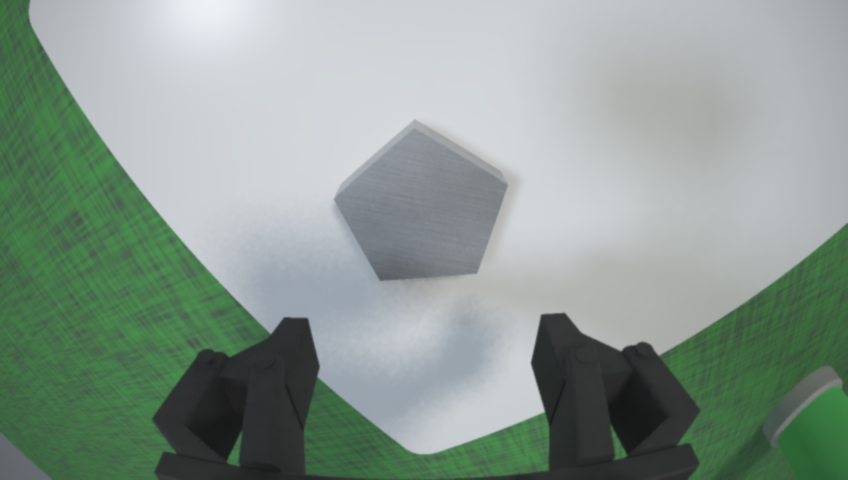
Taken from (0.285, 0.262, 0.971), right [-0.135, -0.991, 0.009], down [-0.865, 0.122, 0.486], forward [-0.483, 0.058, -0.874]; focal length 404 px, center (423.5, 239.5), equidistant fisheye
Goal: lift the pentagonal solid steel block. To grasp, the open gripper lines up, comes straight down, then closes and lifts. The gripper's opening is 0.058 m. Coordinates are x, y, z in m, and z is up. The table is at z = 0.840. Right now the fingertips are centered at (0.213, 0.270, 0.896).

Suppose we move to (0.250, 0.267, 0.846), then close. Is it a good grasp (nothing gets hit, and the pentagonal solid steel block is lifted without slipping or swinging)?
No

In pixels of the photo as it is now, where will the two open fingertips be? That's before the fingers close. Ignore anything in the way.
(329, 150) and (508, 147)

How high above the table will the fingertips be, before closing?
0.006 m
